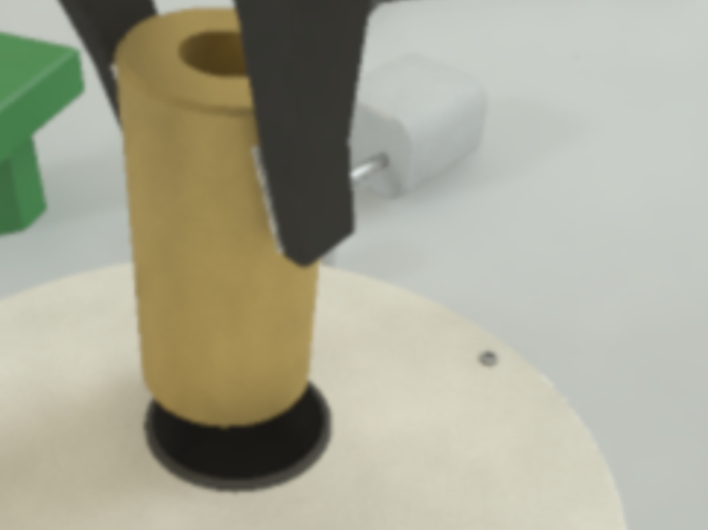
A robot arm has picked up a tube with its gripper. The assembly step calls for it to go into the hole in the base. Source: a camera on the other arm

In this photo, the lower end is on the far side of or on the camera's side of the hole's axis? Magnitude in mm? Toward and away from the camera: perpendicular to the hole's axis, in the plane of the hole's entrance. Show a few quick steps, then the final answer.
Lower end at (226, 365), hole at (239, 417)
Gap along the axis ≈ 7.3 mm
Pushed straight in, it lands at (227, 393)
Its miss has a component of 24.5 px away from the camera
Scale that way ≈ 3.52 px/mm
Offset = 24.5 / 3.52 = 7.0 mm
So: 7.0 mm to the far side

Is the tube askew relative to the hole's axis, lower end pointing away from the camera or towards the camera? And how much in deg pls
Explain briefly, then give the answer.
If it were straight, the tube would be seen about 50° from end-on
It's seen about 47° from end-on
Its back end leans 50 - 47 = 3° towards the camera, so its lower end points away from the camera
So: 3° away

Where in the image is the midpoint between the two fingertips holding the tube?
(236, 189)

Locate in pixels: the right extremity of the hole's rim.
(324, 414)

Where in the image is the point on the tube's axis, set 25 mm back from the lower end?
(227, 257)

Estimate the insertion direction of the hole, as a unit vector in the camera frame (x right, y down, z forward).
[-0.06, 0.69, 0.72]

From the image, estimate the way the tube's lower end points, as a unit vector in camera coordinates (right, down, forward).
[-0.11, 0.66, 0.74]

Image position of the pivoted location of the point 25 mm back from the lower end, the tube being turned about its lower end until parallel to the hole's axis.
(221, 253)
